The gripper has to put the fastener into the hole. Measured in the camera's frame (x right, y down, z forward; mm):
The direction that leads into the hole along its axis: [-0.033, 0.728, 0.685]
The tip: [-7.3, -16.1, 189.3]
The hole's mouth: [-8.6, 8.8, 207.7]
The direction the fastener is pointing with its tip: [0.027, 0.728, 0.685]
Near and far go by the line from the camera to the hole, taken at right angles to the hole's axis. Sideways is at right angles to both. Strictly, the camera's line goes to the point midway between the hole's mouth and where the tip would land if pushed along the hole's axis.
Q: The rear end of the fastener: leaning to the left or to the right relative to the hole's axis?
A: Left

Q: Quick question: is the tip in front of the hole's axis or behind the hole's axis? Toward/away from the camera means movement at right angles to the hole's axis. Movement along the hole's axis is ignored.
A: Behind

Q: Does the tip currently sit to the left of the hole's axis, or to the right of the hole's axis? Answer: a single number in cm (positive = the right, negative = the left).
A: 0.0

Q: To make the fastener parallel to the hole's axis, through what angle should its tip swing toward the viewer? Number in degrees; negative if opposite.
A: 0
